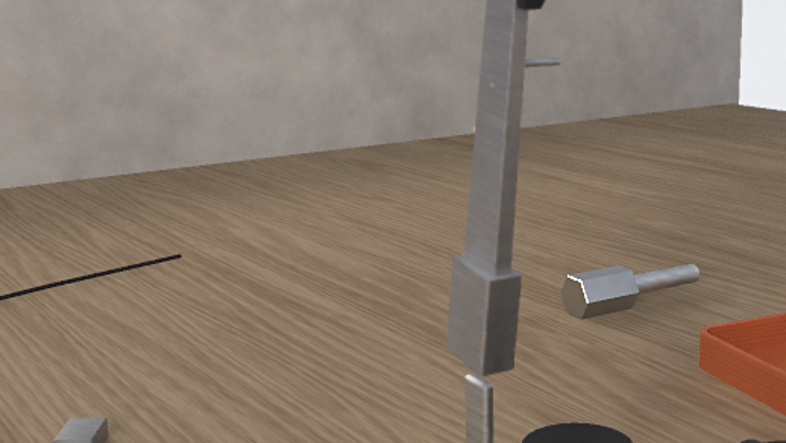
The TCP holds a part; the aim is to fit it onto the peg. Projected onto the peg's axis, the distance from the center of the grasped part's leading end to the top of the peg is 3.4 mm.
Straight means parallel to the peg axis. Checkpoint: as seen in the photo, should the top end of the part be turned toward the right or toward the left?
left
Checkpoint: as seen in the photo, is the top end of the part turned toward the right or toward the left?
right
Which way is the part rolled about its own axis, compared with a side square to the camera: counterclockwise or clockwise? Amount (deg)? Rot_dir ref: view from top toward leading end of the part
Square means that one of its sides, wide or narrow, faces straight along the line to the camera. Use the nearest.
Counterclockwise, 34°
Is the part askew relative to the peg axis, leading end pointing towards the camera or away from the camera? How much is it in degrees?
Away, 6°
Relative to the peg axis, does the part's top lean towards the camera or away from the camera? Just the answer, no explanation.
Towards
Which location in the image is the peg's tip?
[479, 378]
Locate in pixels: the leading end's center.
[479, 359]
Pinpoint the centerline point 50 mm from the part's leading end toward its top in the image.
[501, 81]
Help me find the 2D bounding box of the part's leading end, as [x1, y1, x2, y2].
[445, 342, 514, 378]
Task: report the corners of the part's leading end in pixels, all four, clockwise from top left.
[445, 349], [478, 342], [514, 370], [480, 378]
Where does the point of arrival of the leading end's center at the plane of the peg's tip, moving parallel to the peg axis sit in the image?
[479, 378]
